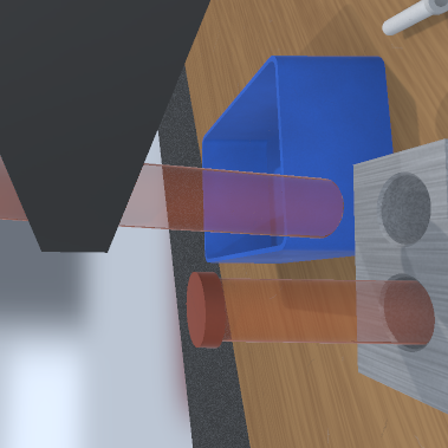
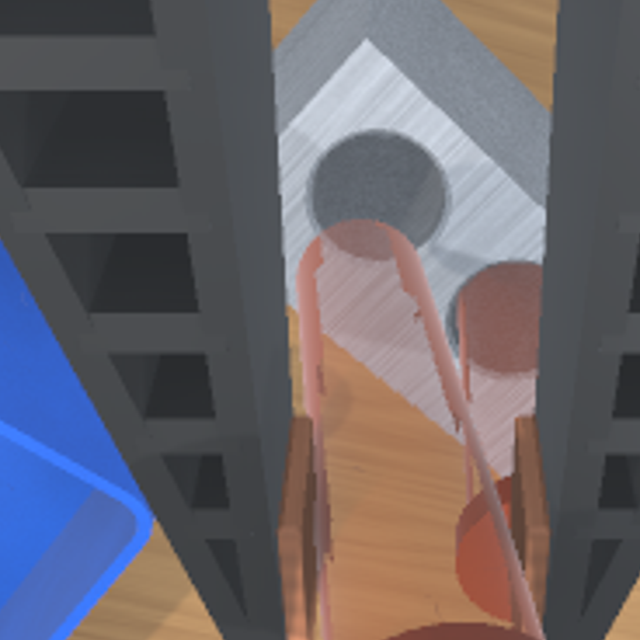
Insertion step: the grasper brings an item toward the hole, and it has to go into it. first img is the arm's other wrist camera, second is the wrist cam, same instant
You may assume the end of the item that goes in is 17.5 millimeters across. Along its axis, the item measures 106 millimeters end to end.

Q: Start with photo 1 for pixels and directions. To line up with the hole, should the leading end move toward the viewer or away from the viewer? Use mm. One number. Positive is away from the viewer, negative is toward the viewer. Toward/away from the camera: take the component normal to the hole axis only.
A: -3
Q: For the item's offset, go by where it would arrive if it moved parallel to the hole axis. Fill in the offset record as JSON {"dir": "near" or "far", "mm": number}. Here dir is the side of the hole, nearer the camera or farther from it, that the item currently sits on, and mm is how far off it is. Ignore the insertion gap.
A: {"dir": "far", "mm": 3}
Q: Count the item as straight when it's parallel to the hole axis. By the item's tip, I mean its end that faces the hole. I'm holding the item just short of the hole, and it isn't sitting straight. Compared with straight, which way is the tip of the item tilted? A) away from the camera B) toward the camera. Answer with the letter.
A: A
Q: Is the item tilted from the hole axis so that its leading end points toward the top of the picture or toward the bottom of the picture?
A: down
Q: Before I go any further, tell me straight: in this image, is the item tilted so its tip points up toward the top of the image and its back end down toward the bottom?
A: No
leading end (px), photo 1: (323, 208)
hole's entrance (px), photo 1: (401, 209)
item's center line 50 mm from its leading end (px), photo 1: (160, 196)
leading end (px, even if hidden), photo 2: (360, 281)
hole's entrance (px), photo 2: (378, 201)
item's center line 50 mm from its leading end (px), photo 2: (391, 440)
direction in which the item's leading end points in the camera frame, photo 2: [-0.10, -0.55, 0.83]
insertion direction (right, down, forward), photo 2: [0.00, -0.68, 0.73]
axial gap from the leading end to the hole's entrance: 21 mm
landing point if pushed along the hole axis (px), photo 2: (364, 213)
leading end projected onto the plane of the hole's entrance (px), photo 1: (394, 209)
